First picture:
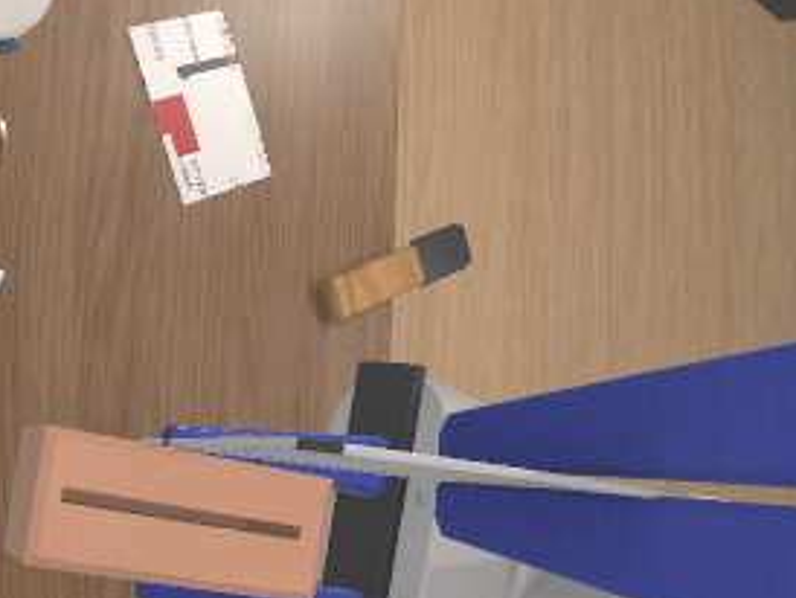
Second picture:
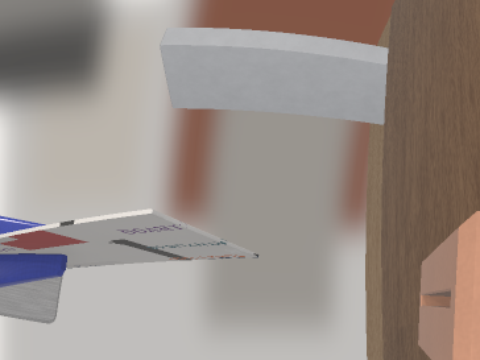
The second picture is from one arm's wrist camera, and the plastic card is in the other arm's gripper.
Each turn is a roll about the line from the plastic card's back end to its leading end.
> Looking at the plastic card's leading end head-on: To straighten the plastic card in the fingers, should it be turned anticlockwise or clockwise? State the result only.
clockwise
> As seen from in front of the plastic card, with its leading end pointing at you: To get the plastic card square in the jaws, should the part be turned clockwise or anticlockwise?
clockwise
